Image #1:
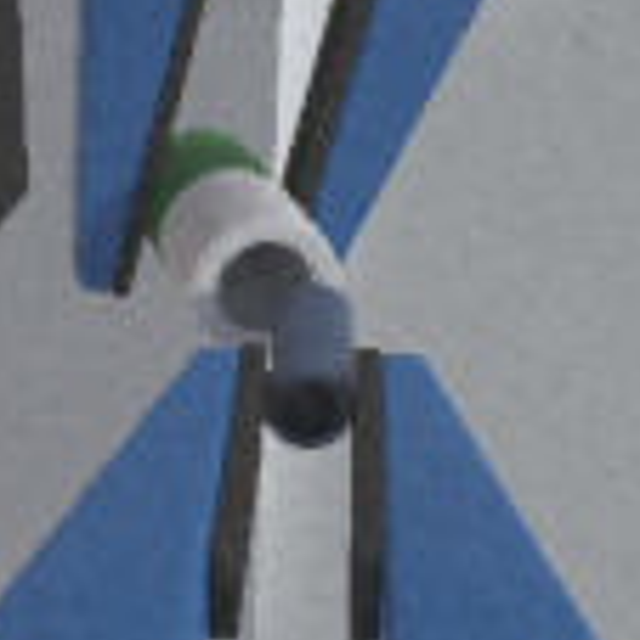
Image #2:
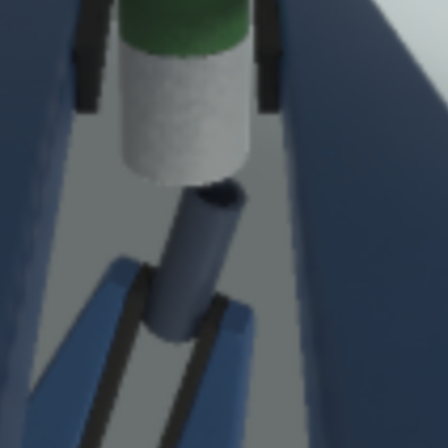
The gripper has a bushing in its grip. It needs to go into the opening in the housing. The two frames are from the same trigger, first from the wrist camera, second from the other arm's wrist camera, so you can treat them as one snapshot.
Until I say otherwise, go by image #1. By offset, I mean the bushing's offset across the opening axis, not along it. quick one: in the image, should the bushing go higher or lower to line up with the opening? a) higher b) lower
a
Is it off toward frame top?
No
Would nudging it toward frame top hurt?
No
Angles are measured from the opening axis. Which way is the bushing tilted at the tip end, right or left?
Right
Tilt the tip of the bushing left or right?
Left
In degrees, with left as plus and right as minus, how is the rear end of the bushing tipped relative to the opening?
+16°
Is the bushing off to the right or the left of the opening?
It's off to the right.
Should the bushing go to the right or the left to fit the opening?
It should go to the left.
